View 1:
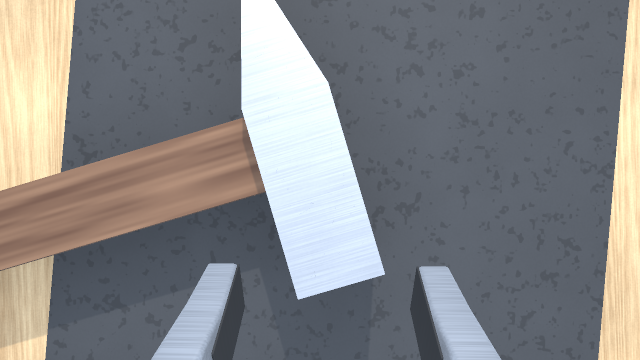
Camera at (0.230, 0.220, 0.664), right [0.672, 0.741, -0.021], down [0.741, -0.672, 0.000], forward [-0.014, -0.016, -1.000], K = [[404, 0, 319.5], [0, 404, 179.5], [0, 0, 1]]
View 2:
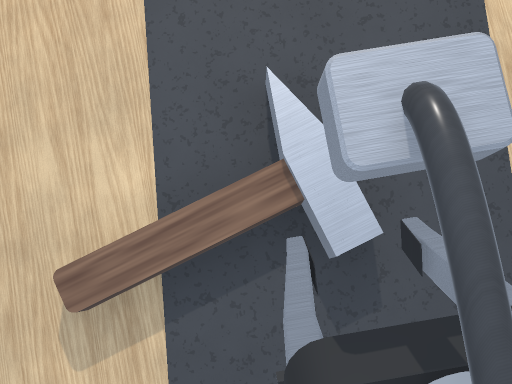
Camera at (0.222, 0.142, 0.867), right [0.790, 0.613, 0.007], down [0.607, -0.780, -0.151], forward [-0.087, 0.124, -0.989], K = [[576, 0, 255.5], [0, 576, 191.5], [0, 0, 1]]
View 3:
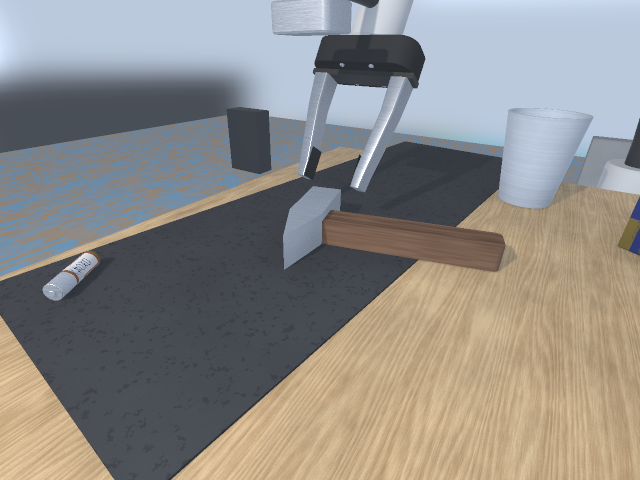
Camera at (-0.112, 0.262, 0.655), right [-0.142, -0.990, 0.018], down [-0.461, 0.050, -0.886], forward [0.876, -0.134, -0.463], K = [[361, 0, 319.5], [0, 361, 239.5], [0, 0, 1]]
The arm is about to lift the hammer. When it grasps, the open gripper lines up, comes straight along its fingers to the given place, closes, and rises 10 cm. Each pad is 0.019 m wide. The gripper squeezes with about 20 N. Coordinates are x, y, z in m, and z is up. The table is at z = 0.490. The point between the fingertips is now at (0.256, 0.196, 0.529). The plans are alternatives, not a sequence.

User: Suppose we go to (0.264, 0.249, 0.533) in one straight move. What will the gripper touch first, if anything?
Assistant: Nothing

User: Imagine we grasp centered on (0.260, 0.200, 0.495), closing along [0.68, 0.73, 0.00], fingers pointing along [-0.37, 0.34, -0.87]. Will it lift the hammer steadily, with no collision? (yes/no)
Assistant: no

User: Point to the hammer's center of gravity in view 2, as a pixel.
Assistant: (307, 180)

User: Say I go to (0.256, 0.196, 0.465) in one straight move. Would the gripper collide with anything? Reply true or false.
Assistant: true

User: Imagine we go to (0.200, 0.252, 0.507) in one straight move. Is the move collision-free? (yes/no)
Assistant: no

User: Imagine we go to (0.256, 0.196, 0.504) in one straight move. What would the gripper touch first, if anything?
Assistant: Nothing

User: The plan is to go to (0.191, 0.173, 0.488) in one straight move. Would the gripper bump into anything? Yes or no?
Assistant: Yes
